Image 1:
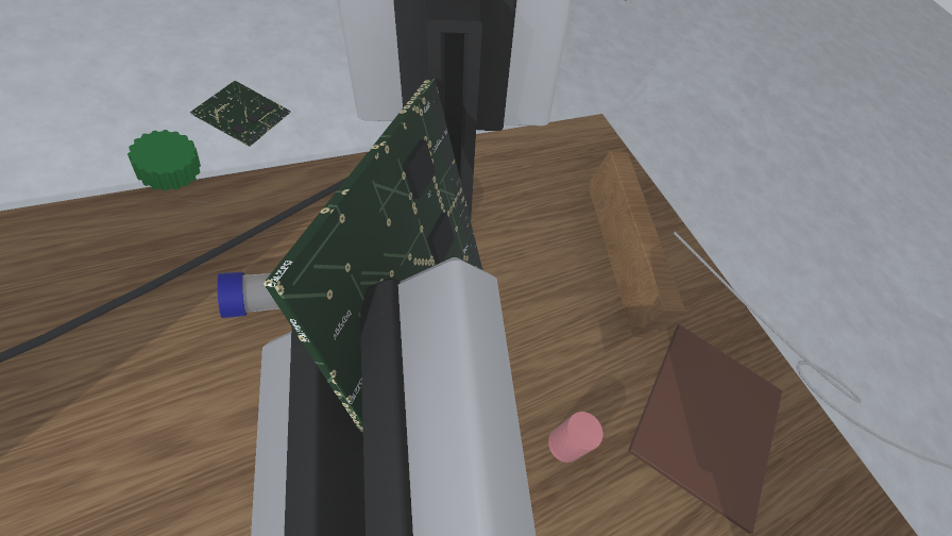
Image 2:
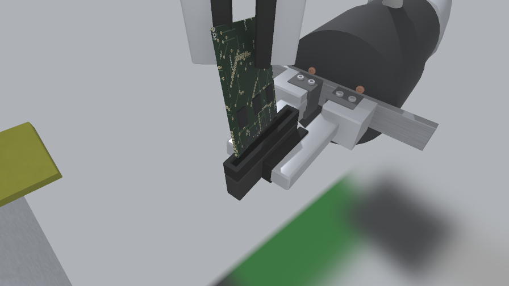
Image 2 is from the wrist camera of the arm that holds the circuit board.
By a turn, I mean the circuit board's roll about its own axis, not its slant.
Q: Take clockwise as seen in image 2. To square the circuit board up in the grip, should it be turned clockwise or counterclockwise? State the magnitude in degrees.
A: Counterclockwise, 25.7 degrees
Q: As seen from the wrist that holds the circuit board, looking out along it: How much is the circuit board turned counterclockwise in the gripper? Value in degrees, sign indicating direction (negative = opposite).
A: -25.7
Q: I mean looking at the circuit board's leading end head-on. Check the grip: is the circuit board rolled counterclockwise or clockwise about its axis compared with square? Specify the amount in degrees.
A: Counterclockwise, 25.7 degrees
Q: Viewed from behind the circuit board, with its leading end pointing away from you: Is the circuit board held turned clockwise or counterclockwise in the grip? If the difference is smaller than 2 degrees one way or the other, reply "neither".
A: Clockwise
